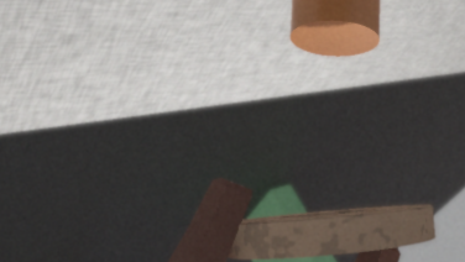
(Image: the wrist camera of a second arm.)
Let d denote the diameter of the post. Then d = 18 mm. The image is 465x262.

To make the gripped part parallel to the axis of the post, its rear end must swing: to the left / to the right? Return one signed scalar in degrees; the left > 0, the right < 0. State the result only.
6
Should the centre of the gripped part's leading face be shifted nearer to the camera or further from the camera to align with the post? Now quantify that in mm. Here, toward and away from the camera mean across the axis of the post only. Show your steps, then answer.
Leading end at x=330, y=213, post at x=335, y=39
Gap along the axis ≈ 33.9 mm
Pushed straight on, it lands at x=335, y=51
Its miss has a component of 12.1 px further from the camera
Scale that way ≈ 1.89 px/mm
Offset = 12.1 / 1.89 = 6.4 mm
Answer: 6.4 mm nearer
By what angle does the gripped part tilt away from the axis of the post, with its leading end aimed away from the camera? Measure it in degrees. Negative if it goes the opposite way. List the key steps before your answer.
If it were straight, the gripped part would be seen about 81° from end-on
It's seen about 92° from end-on
Its rear end leans 92 - 81 = 11° further from the camera, so its leading end points nearer to the camera
Answer: -11
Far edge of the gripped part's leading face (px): x=328, y=210
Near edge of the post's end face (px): x=335, y=20
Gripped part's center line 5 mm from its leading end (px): x=332, y=239
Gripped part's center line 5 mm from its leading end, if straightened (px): x=329, y=239
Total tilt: 12°
